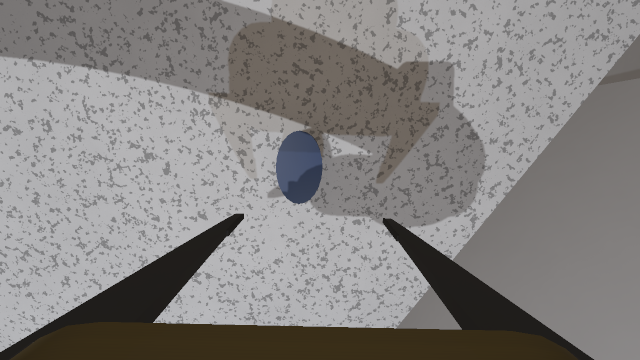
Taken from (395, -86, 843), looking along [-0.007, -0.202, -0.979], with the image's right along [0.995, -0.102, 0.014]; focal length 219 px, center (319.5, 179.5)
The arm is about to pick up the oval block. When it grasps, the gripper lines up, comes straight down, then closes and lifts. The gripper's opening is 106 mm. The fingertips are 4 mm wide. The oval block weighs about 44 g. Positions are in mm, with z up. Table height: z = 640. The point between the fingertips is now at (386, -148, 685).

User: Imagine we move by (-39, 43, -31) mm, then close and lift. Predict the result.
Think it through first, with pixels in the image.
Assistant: Open fingertips: (202, 160) and (325, 164)
Their height above the table: 14 mm
Way in: clear.
The fingers overlap it by 14 mm from their tips.
Width at the pads: 36 mm
Once gripped, the pads press on it about 5° from head-on.
Weight: about 44 g
Center of mass: (300, 166), 2 mm horizontally from the middle of where it's gripped
The pads can hold that.
Answer: It's held firmly, and lifts cleanly.
